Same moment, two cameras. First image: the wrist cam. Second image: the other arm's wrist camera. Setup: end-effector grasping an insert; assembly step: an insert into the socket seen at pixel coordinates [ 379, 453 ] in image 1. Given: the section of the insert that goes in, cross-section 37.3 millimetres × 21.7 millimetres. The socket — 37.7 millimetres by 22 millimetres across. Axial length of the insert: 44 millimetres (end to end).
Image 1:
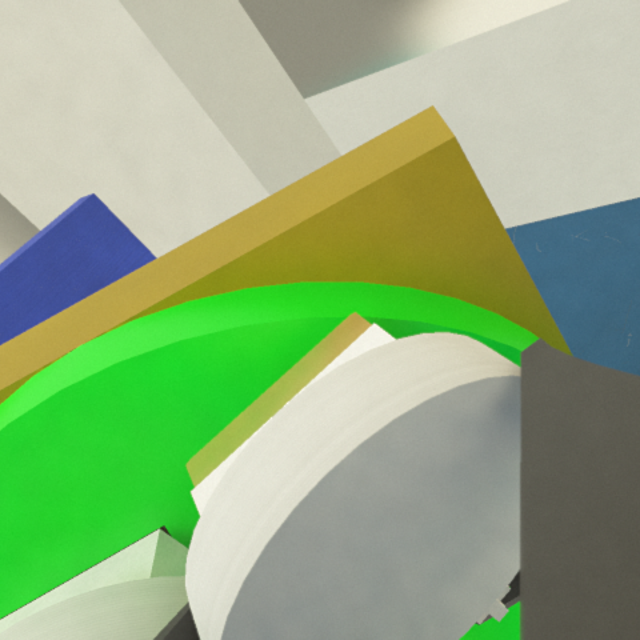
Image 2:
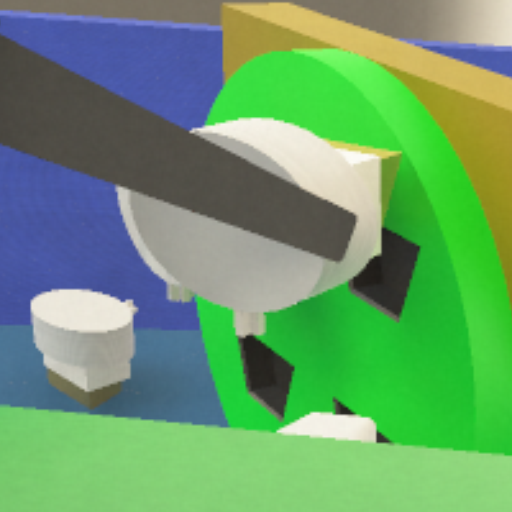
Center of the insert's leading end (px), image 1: [311, 417]
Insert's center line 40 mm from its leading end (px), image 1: [406, 534]
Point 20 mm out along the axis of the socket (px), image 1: [391, 523]
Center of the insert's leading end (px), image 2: [345, 184]
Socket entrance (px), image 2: [374, 265]
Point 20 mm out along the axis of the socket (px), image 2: [308, 277]
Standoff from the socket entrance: 9 mm
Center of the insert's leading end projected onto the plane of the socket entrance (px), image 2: [374, 180]
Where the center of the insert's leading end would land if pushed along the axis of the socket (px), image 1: [310, 389]
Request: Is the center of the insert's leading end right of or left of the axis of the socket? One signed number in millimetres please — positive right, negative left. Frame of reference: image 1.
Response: -12
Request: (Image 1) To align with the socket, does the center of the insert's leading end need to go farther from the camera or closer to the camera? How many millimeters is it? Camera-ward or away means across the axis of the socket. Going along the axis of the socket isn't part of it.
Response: Farther, 19 mm
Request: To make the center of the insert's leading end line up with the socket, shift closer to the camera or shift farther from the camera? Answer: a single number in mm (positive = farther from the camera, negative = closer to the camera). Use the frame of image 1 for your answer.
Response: +19
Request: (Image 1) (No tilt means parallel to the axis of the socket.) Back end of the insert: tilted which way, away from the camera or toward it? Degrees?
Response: Toward the camera, 10°
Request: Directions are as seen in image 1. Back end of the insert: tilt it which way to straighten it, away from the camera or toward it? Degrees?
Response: Away from the camera, 10°
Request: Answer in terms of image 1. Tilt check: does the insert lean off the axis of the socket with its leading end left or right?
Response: Left
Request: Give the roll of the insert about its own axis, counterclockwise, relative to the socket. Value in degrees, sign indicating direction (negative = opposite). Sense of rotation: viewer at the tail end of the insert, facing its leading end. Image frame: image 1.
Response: +4
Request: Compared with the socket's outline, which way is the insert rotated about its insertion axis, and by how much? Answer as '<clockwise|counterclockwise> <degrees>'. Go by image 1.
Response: counterclockwise 4
